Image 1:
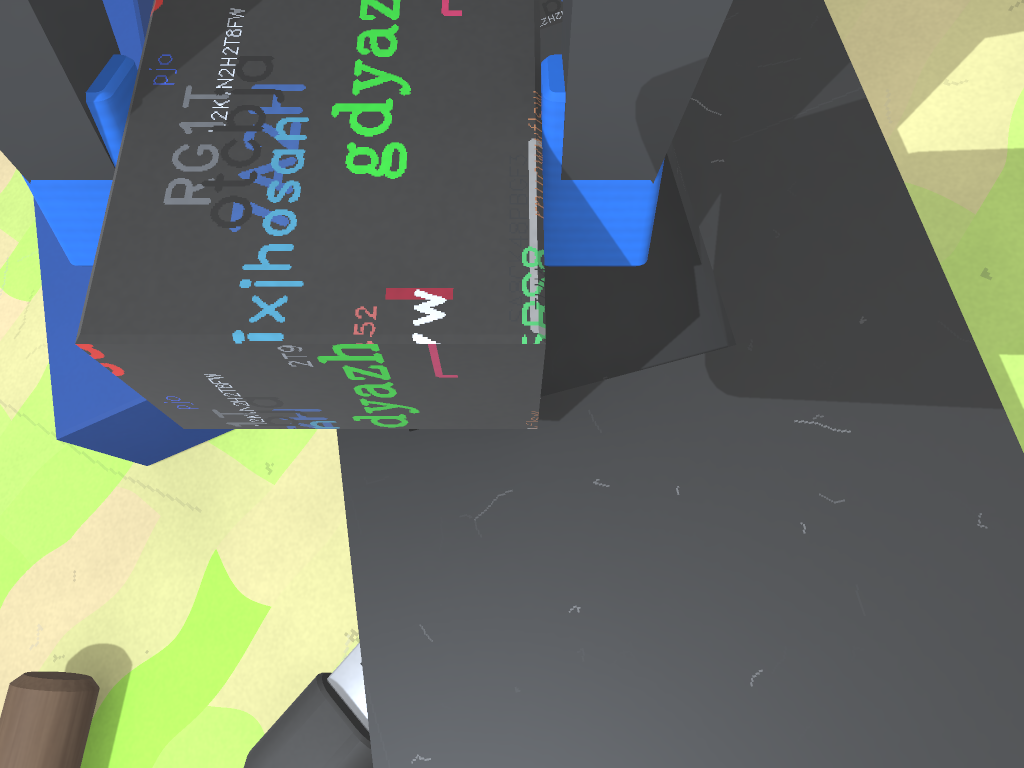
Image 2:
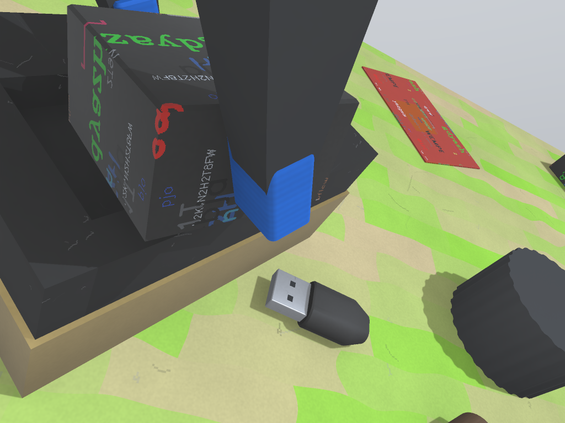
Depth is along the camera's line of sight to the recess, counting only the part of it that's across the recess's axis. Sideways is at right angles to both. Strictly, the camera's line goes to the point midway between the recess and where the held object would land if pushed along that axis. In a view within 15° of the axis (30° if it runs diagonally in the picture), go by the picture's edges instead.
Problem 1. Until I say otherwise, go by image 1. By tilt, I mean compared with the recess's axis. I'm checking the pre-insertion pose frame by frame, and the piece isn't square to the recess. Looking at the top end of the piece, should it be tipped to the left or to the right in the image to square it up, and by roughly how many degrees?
To the left, about 14.2°
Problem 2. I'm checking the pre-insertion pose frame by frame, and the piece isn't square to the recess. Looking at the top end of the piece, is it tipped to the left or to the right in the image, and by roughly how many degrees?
To the right, about 14.2°
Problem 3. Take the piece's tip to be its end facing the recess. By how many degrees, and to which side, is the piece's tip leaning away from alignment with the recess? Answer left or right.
14.2 degrees, left
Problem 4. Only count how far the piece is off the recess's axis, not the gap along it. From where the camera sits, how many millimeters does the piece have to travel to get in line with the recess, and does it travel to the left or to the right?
15.9 mm, to the right
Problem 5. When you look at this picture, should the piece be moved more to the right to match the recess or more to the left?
right
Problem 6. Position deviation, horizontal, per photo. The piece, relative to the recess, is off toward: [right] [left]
Left
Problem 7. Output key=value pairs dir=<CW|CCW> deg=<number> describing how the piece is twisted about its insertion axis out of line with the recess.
dir=CW deg=10.5
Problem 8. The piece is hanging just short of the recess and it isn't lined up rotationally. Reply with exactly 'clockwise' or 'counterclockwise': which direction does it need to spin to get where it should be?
counterclockwise
